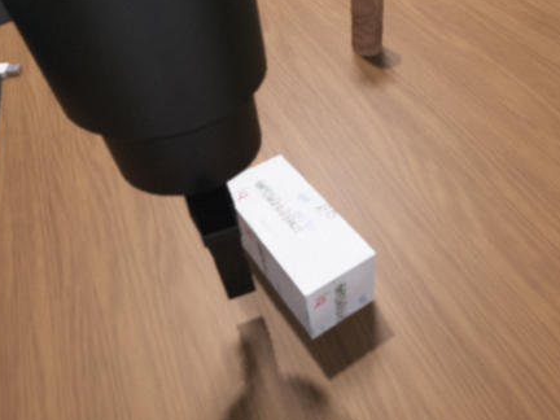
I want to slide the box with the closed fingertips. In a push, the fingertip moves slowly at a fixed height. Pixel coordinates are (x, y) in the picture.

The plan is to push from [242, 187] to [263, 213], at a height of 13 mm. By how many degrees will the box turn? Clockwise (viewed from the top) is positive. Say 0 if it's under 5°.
0
